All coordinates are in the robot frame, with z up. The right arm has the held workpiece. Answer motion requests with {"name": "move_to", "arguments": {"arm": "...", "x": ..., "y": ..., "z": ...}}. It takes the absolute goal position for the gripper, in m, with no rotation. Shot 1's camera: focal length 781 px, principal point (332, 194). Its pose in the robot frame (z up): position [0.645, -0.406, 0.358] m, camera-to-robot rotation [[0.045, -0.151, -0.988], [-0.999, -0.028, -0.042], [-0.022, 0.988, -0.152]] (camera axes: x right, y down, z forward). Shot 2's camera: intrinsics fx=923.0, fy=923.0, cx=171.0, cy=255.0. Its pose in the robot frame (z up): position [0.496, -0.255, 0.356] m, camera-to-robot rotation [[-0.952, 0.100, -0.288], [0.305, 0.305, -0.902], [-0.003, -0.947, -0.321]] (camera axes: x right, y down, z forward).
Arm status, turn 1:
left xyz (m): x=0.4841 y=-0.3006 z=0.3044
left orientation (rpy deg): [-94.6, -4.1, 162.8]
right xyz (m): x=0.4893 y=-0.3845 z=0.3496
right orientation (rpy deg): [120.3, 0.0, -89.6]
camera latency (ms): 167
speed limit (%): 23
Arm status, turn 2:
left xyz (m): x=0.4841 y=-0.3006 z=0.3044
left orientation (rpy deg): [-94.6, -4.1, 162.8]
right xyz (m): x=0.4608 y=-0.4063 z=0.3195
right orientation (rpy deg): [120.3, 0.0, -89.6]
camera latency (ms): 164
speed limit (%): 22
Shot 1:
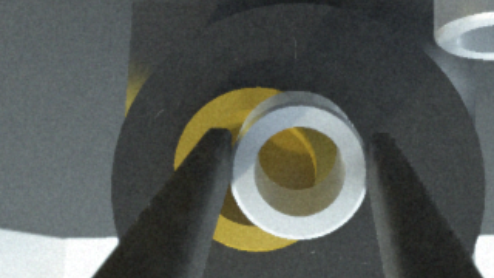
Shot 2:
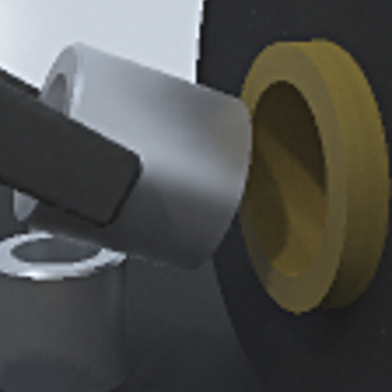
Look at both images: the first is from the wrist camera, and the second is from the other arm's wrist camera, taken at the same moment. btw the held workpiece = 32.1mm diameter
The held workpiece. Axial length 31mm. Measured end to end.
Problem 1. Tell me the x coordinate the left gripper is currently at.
0.4841

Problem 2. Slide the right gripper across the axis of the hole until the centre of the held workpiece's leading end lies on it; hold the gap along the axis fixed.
{"name": "move_to", "arguments": {"arm": "right", "x": 0.4608, "y": -0.3952, "z": 0.3222}}

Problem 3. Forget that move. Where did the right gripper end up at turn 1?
x=0.4893 y=-0.3845 z=0.3496
